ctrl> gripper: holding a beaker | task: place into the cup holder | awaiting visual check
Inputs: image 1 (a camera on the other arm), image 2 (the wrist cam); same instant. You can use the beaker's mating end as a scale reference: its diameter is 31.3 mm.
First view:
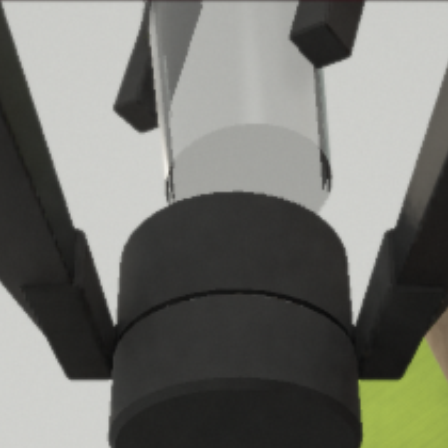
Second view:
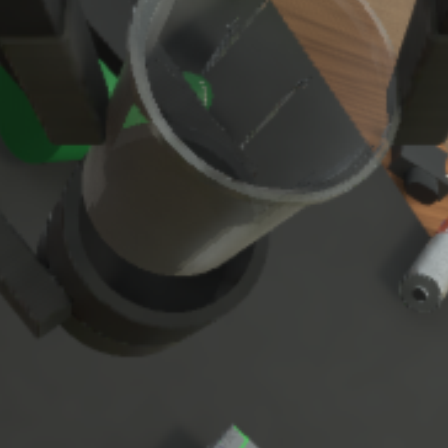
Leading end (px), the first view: (248, 188)
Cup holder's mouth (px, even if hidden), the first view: (234, 271)
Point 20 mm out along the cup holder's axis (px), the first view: (233, 189)
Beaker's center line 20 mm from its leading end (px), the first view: (241, 111)
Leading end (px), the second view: (171, 189)
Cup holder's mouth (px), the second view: (169, 222)
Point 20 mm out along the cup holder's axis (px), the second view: (199, 190)
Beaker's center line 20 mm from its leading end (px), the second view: (207, 144)
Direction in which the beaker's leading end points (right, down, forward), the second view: [-0.34, 0.32, 0.89]
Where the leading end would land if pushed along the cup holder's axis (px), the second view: (147, 216)
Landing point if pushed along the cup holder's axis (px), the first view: (250, 260)

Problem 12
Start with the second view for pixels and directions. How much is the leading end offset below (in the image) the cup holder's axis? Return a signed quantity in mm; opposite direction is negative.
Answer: -0.7

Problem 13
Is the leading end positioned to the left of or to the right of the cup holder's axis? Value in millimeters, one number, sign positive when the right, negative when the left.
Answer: -4.3

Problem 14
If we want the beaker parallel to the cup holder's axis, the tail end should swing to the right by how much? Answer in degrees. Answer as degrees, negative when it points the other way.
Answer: -1
